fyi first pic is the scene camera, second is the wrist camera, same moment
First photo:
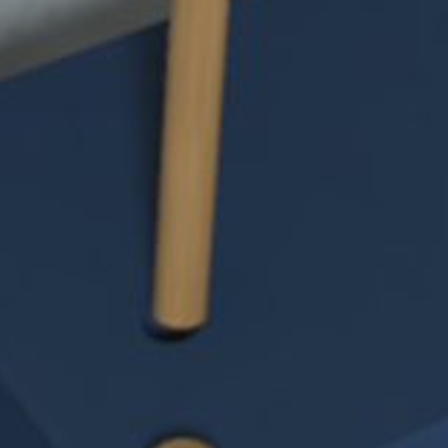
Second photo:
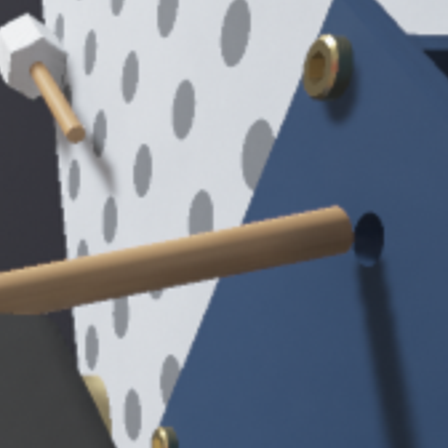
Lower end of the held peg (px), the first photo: (179, 313)
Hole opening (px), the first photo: (170, 322)
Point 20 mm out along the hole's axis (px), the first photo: (168, 142)
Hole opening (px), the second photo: (368, 239)
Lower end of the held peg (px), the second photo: (339, 230)
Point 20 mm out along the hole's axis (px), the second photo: (156, 236)
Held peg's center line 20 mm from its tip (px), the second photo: (133, 271)
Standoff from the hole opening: 2 mm
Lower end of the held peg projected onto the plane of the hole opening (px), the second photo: (362, 230)
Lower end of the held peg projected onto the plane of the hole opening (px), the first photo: (179, 331)
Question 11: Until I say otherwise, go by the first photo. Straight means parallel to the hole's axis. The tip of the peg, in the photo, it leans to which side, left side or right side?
left
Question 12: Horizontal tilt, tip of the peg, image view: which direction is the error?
Left
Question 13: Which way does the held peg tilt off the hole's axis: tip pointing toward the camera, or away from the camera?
Toward
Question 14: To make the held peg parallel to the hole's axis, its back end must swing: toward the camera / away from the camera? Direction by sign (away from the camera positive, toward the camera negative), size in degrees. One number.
-11
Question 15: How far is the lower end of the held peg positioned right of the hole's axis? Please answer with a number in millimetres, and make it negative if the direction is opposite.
+1
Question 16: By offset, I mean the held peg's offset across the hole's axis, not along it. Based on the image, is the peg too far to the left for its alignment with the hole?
No
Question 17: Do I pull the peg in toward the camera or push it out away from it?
Push it out away from the camera, 1 mm.
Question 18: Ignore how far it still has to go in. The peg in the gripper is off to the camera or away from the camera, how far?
To the camera, 1 mm.
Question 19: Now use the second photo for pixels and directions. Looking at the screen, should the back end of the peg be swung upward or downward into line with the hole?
upward
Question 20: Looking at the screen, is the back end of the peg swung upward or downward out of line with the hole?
downward
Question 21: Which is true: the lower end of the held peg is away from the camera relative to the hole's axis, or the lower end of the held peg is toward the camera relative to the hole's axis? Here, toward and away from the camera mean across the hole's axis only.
Away
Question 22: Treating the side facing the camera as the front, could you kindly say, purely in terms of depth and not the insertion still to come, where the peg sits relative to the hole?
Behind it
